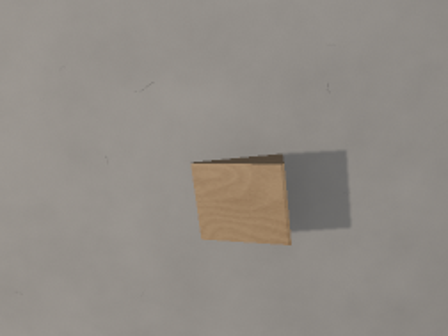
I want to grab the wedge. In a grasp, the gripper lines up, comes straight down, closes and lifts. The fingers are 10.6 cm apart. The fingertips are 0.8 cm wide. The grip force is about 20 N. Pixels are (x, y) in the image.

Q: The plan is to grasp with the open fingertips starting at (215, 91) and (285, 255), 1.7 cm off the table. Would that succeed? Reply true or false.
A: true
